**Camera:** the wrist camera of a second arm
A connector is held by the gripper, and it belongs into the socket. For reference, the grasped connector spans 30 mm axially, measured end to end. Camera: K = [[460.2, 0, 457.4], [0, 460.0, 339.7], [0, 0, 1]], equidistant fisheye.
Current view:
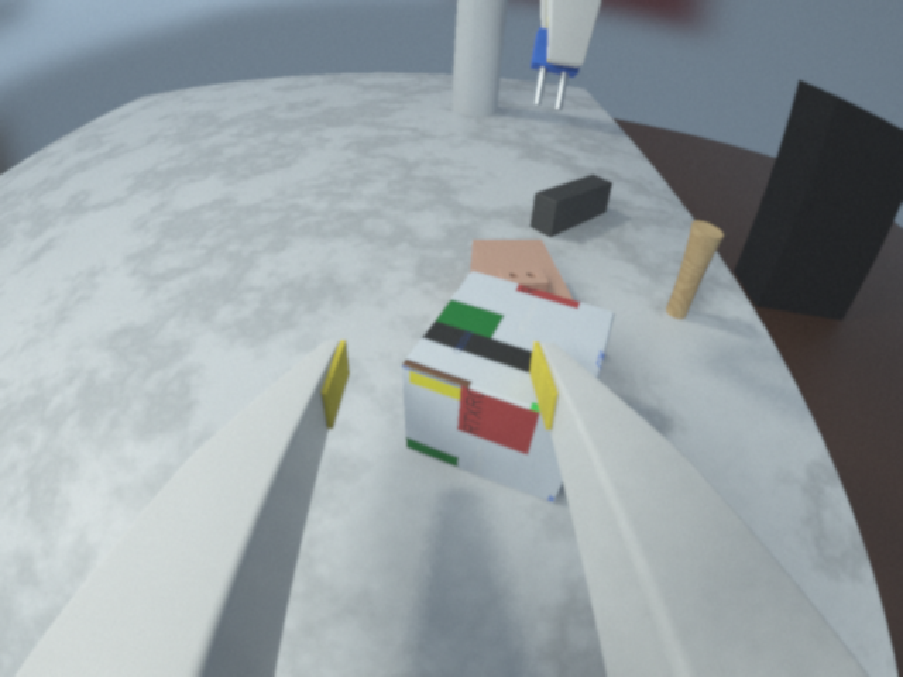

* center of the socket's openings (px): (523, 274)
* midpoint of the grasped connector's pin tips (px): (547, 107)
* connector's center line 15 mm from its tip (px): (554, 70)
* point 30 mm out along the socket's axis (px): (532, 214)
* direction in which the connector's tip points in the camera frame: [-0.17, 0.92, 0.35]
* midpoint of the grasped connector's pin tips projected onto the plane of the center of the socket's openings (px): (523, 274)
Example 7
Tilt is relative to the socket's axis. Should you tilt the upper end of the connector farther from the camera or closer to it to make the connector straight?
closer
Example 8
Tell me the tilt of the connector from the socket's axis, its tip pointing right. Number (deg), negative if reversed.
-3
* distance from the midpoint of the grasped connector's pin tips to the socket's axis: 0 mm
